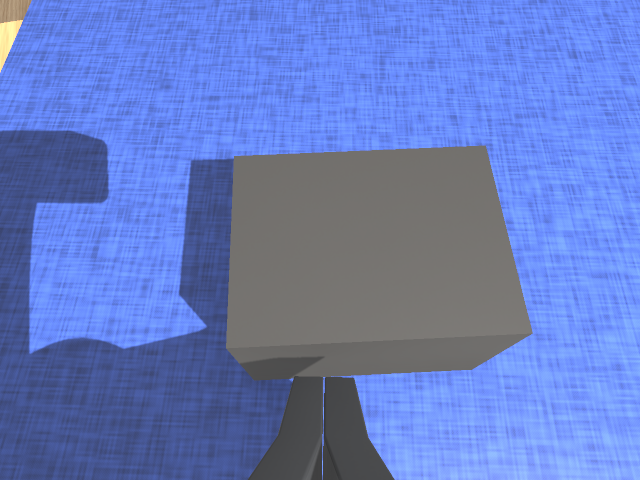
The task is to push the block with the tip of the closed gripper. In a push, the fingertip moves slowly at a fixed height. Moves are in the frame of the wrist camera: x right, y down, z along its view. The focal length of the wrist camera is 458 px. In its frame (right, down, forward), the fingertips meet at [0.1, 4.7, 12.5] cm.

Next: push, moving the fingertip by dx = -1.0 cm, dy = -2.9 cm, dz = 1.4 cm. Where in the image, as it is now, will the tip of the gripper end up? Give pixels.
[291, 299]

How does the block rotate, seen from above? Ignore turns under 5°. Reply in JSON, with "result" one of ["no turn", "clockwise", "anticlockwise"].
{"result": "clockwise"}

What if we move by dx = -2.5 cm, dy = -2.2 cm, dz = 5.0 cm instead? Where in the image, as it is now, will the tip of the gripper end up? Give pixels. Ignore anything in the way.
[256, 305]

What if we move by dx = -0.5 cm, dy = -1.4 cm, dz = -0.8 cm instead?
[304, 368]

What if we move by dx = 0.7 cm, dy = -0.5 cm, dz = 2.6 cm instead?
[345, 366]

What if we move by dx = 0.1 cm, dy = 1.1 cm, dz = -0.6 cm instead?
[326, 464]

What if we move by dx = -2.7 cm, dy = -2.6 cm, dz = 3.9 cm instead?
[246, 297]
